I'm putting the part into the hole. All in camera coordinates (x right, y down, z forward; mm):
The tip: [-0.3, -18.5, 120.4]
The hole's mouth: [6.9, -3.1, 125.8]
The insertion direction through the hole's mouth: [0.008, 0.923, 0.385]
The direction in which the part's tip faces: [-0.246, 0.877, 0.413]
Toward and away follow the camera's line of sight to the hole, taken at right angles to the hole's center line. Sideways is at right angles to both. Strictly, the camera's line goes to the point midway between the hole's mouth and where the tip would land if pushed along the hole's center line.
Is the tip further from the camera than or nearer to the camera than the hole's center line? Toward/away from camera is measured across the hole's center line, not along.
further

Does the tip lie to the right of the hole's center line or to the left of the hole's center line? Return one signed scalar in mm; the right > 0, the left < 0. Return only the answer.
-7.1

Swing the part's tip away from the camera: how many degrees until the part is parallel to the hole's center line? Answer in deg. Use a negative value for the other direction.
-2

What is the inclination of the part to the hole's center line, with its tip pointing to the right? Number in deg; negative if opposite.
-15
